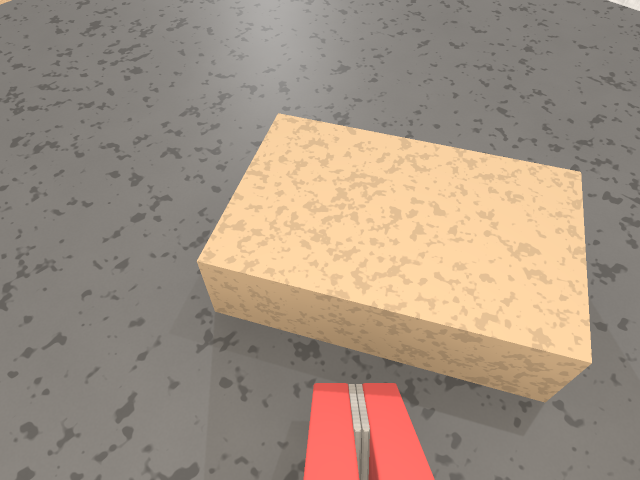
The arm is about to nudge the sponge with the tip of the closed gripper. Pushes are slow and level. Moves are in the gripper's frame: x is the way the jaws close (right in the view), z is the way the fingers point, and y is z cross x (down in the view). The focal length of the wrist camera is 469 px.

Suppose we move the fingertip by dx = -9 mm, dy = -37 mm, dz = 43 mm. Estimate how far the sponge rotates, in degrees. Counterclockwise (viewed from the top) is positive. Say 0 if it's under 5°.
-26
